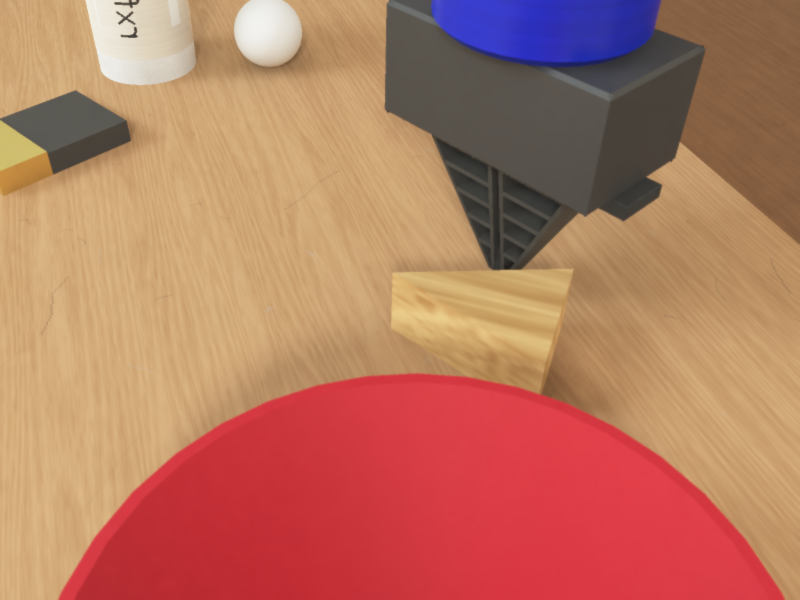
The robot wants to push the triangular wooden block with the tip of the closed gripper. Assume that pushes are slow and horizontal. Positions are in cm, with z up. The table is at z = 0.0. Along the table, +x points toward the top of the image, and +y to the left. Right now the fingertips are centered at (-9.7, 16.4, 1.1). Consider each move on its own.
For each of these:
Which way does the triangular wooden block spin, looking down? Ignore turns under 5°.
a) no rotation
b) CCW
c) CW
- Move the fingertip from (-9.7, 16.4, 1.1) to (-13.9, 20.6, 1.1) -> b
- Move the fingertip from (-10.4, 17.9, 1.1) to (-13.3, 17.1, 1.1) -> a
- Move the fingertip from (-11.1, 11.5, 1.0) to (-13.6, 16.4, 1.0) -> b
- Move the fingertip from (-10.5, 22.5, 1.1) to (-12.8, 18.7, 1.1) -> b
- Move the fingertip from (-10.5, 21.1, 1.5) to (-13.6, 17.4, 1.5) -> b
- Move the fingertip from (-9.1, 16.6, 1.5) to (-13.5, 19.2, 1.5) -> b
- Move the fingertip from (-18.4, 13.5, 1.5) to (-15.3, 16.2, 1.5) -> c
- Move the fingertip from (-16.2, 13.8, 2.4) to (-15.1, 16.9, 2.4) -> c
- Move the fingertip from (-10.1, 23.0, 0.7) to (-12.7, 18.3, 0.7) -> b
